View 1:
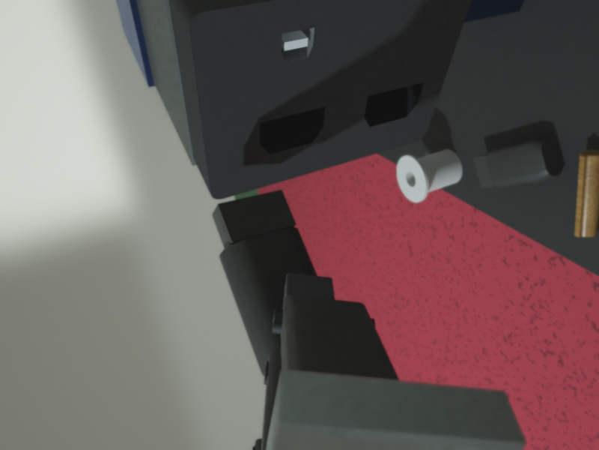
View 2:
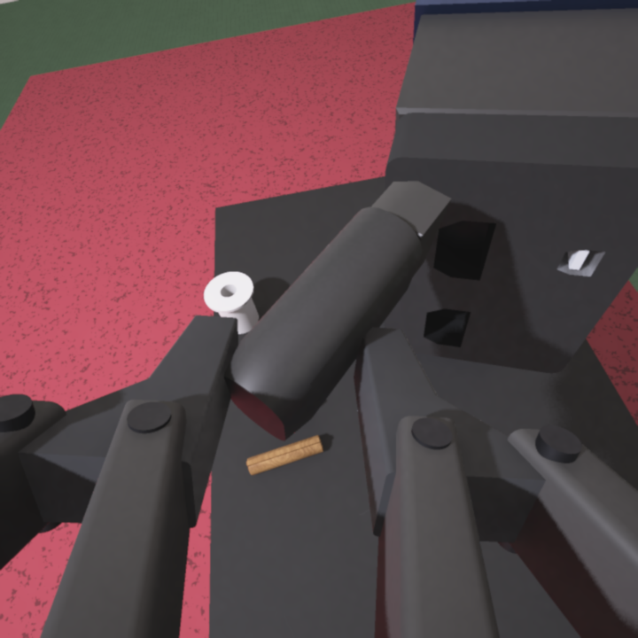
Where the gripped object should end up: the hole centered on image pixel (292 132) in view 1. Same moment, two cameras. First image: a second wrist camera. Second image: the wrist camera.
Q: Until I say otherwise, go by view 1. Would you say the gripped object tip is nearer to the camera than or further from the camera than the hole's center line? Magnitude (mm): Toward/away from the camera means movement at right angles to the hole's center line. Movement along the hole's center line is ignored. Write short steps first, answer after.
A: View 1: tip at (244, 204), hole at (292, 132)
View 2: tip at (412, 219), hole at (461, 251)
Let g be the gap along the axis, d the offset away from view 1's camera, and s the offset to the right in view 1
s ≈ -22.6 mm
In view 1 it looks 8.7 mm out along the axis: 0.73 g + 0.68 d + 0.08 s = 8.7
In view 2 it looks -10.4 mm across the axis (right is positive): -0.95 d + 0.31 s = -10.4
Solving: g = 11.1 mm, d = 3.6 mm
Answer: Further, 3.6 mm
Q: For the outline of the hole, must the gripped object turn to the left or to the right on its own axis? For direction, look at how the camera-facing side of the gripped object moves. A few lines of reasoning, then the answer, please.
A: Across its tip, its midline runs from (212, 212) to (274, 198)
Matched to the hole, that would run from (211, 214) to (276, 195)
So it's rolled about 11° to the right
Answer: Left
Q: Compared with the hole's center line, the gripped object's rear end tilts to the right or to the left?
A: Left
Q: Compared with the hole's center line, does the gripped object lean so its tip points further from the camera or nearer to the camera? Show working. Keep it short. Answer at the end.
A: If it were straight, the gripped object would be seen about 51° from end-on
It's seen about 72° from end-on
Its rear end leans 72 - 51 = 21° further from the camera, so its tip points nearer to the camera
Answer: Nearer
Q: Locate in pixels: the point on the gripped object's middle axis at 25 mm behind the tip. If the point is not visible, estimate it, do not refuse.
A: (276, 286)
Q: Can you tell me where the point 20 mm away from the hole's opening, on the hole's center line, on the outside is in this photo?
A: (323, 177)
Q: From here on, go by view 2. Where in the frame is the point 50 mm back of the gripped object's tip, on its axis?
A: (257, 407)
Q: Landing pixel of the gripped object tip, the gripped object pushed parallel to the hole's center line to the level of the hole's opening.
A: (418, 184)
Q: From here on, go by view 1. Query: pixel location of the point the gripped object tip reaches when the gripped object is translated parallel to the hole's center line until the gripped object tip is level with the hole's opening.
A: (231, 179)
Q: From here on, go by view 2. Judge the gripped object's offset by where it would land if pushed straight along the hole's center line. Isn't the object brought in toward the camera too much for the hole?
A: Yes
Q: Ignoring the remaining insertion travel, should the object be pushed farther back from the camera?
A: Yes.
